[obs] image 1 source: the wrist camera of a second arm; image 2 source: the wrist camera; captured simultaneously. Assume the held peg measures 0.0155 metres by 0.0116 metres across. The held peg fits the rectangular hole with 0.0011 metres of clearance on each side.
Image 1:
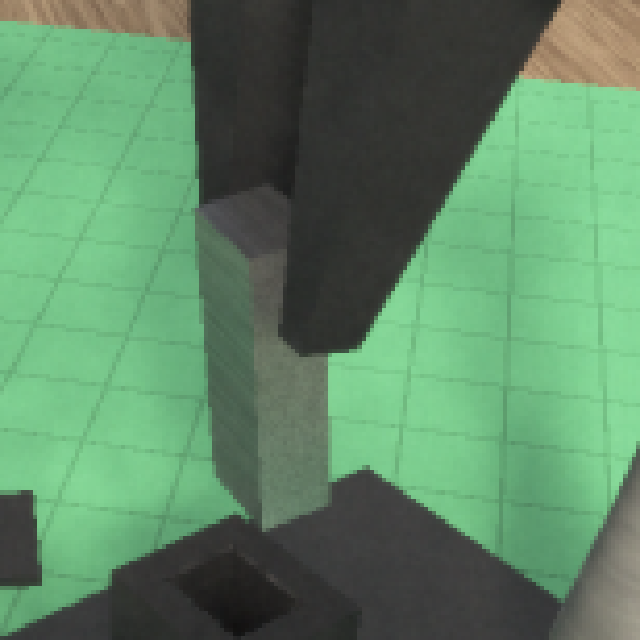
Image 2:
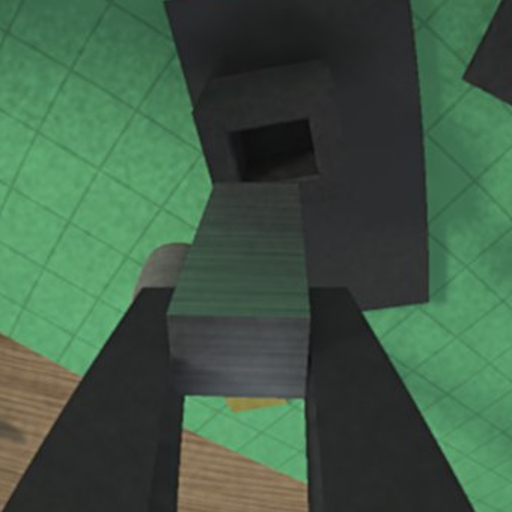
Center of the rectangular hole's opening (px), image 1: (234, 589)
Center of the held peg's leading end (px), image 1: (270, 489)
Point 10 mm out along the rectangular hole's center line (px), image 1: (238, 541)
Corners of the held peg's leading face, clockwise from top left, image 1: (213, 474), (279, 449), (329, 504), (262, 531)
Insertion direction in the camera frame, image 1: [-0.04, 0.76, 0.65]
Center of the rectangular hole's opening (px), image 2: (274, 154)
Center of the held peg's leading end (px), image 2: (256, 211)
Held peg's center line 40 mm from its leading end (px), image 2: (241, 330)
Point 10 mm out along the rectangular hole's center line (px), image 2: (274, 172)
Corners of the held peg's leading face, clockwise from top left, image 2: (214, 182), (298, 183), (296, 240), (216, 239)
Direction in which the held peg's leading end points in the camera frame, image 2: [0.03, -0.56, 0.83]
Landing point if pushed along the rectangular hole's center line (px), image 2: (259, 166)
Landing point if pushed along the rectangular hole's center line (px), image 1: (260, 596)
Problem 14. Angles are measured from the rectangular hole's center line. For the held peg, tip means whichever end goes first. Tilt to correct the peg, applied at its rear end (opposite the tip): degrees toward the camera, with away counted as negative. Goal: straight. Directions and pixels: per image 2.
-7°
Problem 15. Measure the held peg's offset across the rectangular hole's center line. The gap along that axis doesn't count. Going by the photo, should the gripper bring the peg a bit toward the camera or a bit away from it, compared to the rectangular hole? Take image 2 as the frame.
A bit toward the camera, 3 mm.
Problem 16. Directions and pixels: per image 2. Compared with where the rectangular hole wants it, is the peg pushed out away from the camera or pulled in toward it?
Pushed out
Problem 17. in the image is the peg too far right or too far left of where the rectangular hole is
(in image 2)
too far left
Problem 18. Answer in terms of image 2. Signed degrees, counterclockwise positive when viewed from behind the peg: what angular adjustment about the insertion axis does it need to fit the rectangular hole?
+12
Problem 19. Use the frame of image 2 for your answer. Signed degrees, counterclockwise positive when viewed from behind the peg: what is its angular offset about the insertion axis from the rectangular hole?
-12
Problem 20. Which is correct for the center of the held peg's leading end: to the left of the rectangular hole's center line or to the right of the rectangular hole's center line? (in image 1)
Right
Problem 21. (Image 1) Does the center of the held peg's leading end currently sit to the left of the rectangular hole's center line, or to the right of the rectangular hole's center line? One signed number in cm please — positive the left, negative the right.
-0.4
